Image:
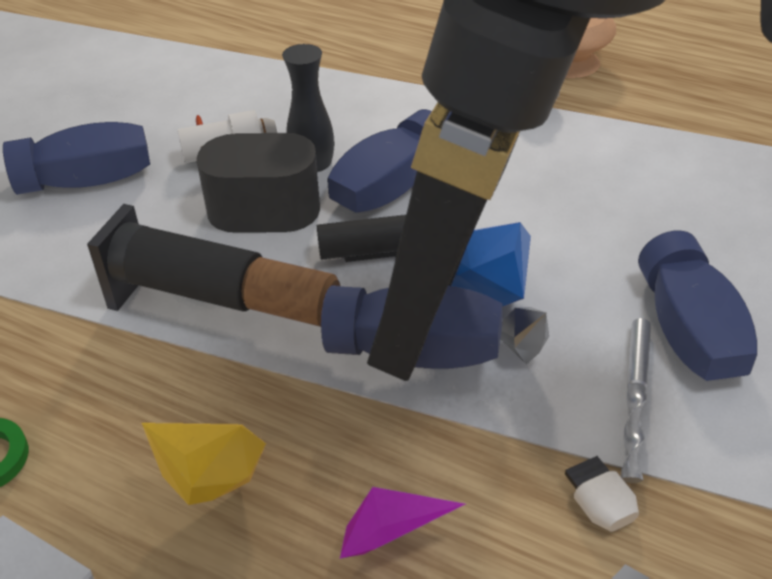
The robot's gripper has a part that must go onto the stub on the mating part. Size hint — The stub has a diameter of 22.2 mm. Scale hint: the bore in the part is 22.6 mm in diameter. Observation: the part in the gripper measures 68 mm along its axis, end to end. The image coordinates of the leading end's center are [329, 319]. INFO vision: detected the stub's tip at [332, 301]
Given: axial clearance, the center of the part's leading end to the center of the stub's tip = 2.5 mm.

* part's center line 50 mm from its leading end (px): [454, 327]
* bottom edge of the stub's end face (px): [326, 323]
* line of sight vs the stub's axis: 72 degrees
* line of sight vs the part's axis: 76 degrees
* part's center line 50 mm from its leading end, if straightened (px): [449, 349]
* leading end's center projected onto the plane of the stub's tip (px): [323, 317]
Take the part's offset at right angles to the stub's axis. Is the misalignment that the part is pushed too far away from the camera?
No
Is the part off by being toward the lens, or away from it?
Toward the lens, 5.6 mm.
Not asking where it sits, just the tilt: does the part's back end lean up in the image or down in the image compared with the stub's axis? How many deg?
up, 10 degrees
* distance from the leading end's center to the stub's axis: 9.1 mm
